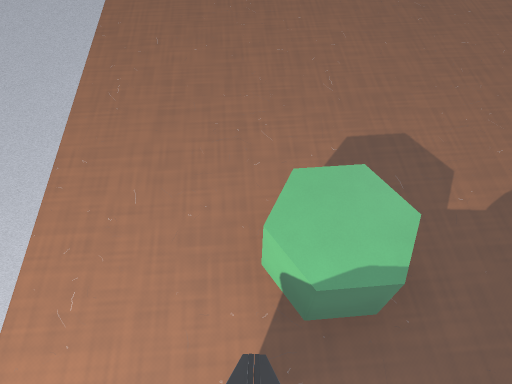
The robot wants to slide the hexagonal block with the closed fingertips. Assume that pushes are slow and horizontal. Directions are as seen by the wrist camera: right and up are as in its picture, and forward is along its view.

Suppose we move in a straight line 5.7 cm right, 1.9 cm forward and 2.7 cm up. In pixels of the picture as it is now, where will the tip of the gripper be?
(362, 301)

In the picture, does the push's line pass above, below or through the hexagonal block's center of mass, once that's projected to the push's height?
Below it

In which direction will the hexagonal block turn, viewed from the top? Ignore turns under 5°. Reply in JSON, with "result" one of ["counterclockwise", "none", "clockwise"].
{"result": "counterclockwise"}
